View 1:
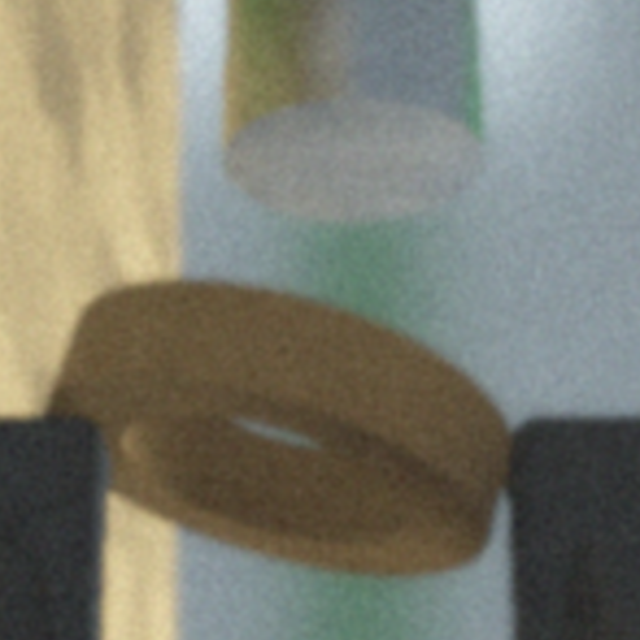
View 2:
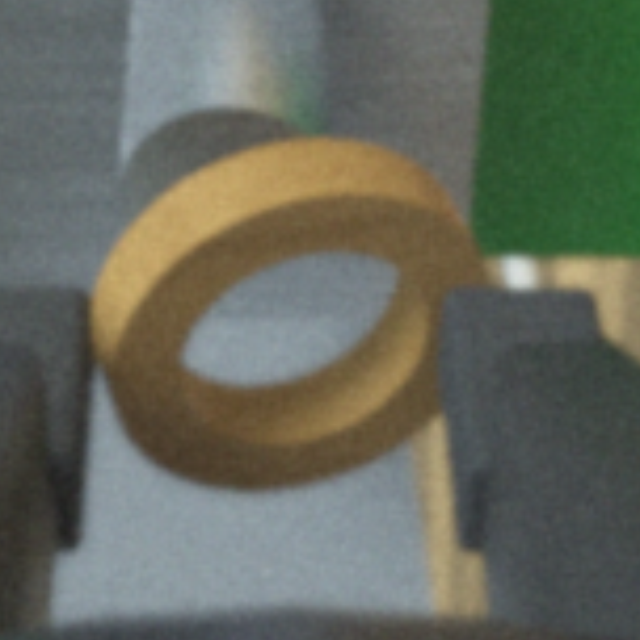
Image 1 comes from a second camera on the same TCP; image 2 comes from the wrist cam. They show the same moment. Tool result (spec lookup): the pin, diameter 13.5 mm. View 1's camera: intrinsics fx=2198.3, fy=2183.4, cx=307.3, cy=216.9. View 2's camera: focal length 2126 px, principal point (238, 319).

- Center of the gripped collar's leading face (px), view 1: (293, 387)
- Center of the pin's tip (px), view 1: (353, 163)
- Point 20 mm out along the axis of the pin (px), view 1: (357, 538)
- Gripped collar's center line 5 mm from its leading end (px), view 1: (265, 479)
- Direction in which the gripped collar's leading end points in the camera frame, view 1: [0.27, -0.85, 0.45]
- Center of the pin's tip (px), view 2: (227, 194)
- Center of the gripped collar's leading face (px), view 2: (279, 292)
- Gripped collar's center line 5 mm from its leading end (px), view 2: (304, 349)
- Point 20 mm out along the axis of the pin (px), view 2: (225, 415)
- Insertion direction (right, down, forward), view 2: [0.00, -0.66, 0.75]
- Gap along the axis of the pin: 11.6 mm
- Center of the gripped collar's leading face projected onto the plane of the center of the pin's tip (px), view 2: (276, 170)
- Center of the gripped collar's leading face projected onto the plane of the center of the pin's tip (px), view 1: (293, 179)

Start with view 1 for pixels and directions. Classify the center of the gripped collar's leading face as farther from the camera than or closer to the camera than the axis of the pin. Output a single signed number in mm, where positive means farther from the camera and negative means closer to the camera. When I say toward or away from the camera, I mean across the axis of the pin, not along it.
+1.8

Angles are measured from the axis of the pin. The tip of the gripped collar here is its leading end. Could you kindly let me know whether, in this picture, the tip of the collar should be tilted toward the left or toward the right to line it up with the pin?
The tip should be tilted toward the left.

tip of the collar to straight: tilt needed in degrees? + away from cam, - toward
-2°

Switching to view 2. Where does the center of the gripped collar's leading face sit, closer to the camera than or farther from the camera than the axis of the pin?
Closer

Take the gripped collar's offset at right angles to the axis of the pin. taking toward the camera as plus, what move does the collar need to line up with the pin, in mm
-1.8 mm
